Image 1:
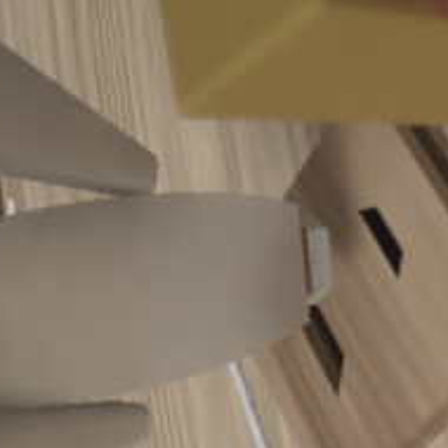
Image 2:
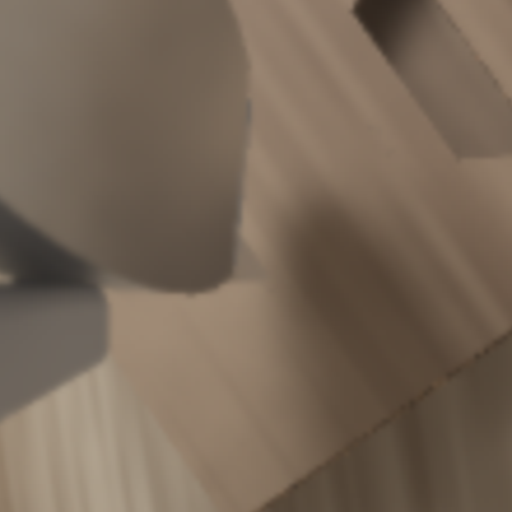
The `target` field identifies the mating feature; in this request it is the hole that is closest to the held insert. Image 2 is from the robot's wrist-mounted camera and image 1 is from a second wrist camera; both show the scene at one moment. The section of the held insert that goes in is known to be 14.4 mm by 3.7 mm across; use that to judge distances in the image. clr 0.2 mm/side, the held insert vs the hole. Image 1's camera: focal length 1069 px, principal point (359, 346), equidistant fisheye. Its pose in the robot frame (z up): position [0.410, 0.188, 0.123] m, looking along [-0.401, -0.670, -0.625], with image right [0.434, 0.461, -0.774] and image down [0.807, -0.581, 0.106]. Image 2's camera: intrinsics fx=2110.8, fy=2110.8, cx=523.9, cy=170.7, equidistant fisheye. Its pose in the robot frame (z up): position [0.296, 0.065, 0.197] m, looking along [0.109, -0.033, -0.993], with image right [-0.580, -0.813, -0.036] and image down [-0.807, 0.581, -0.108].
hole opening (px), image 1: (383, 236)
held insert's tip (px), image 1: (323, 258)
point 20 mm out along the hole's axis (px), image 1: (282, 242)
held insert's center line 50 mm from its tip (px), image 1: (42, 306)
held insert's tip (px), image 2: (224, 183)
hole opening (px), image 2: (207, 225)
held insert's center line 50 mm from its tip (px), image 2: (14, 47)
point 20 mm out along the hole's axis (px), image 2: (161, 204)
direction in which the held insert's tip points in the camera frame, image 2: [0.13, 0.18, 0.98]
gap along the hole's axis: 1.01 cm
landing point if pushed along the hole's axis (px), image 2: (244, 195)
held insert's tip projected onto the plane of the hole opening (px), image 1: (372, 254)

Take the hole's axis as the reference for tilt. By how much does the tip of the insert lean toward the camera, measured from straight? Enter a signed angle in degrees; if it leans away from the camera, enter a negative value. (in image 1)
-6°

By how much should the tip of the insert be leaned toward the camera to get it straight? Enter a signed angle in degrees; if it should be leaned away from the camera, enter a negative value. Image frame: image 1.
6°

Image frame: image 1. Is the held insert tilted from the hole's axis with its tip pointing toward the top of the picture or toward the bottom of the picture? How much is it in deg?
up, 4 degrees

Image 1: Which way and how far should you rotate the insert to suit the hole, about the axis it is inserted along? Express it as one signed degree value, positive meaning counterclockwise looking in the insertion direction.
+39°

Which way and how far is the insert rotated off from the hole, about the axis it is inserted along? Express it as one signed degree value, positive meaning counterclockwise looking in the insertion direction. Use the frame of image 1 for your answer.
-39°

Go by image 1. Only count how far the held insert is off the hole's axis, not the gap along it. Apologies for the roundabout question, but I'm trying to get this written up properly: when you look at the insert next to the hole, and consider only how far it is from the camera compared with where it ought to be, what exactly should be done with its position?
Move it closer to the camera

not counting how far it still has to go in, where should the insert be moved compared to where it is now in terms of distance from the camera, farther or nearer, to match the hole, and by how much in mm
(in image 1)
nearer, 3.2 mm

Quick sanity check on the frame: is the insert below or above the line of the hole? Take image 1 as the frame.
Below

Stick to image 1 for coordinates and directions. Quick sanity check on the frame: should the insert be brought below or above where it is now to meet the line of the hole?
Above
